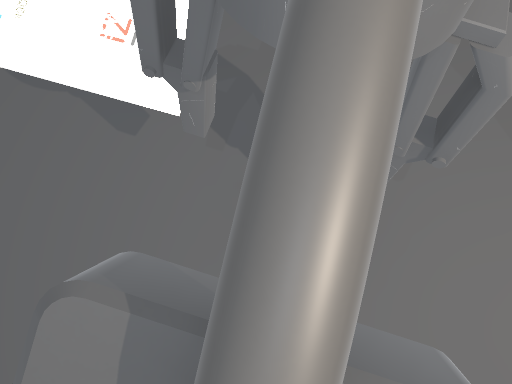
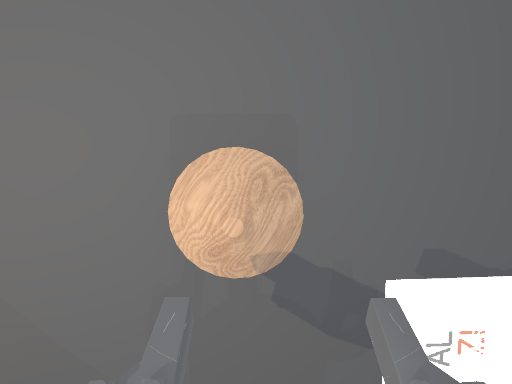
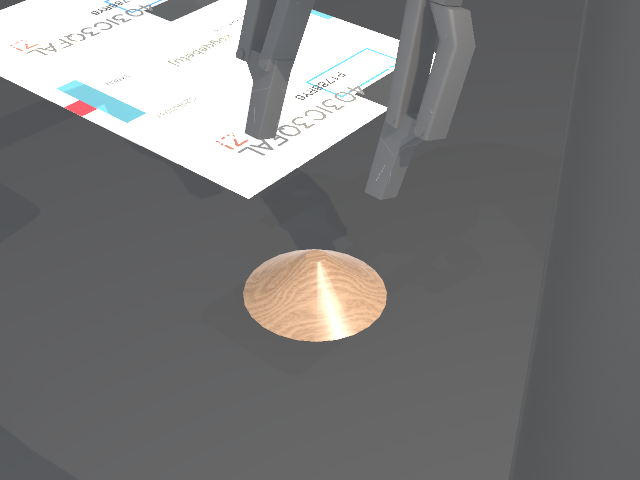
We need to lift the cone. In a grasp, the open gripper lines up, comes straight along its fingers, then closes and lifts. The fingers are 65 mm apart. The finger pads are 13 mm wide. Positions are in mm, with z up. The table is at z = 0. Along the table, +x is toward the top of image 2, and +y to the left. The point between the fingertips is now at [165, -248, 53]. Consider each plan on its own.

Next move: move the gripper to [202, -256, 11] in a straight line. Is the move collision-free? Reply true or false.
false

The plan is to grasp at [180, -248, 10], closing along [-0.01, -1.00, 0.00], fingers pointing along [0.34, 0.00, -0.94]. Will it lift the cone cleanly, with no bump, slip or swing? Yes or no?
No
